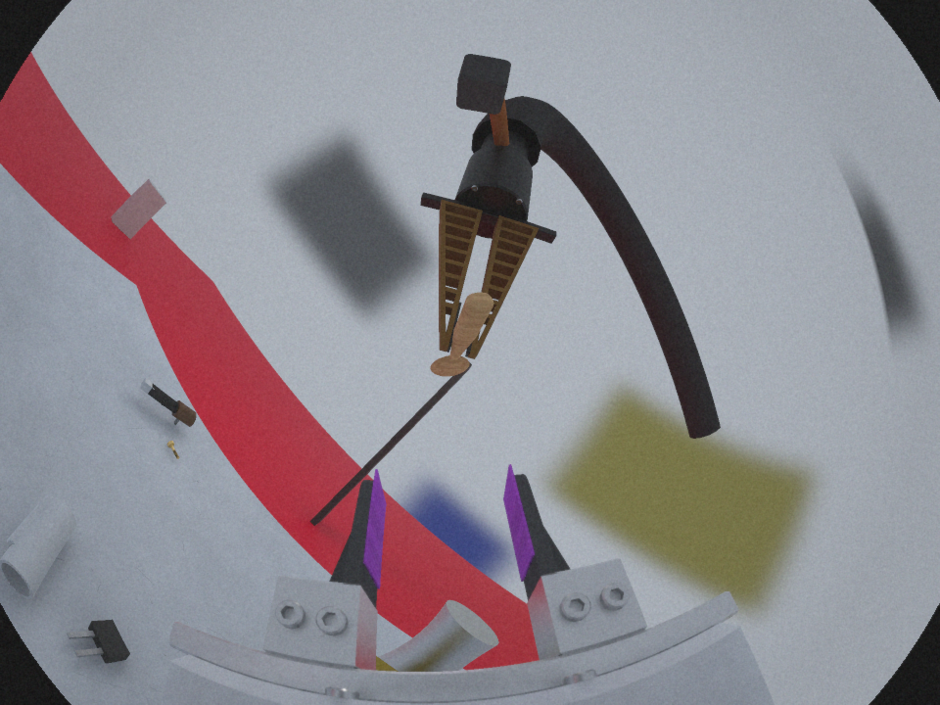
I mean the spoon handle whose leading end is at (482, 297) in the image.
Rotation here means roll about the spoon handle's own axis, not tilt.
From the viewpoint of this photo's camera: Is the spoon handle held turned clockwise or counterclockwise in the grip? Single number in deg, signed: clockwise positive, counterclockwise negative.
-15
